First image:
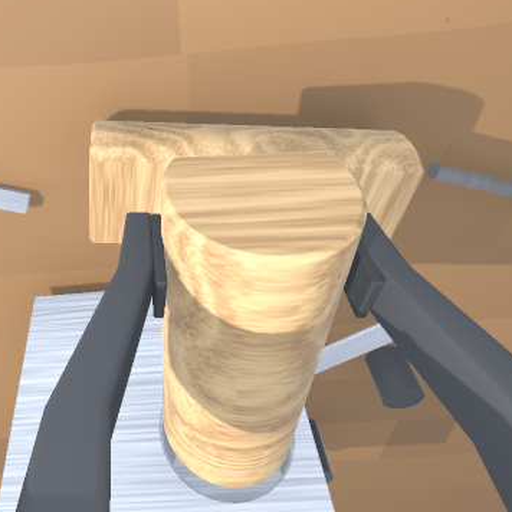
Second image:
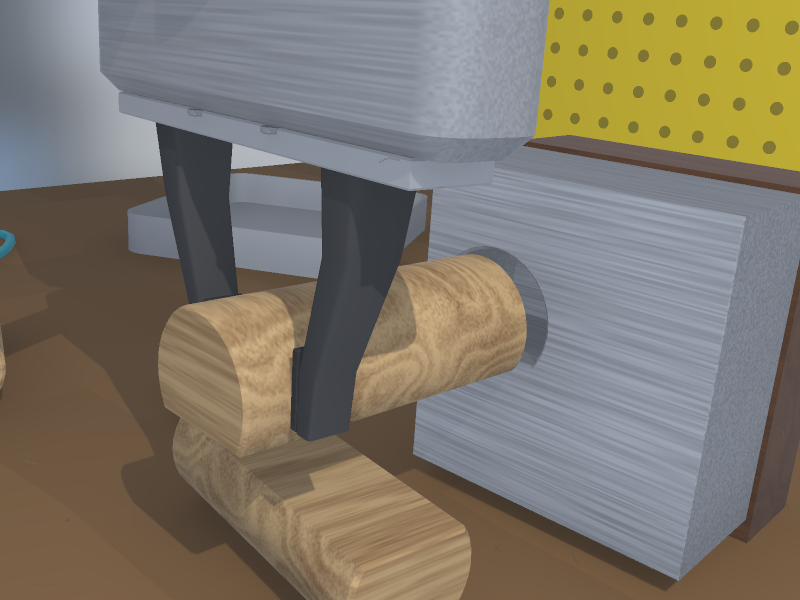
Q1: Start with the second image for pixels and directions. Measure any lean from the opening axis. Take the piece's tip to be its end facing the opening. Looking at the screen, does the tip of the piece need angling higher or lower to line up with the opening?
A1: Higher
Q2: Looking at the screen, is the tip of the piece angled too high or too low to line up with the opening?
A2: Too low
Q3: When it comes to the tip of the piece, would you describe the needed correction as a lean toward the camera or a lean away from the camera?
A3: Away
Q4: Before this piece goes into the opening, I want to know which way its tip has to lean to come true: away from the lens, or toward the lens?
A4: Away from the lens
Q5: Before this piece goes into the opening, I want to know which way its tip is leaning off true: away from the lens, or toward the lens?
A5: Toward the lens
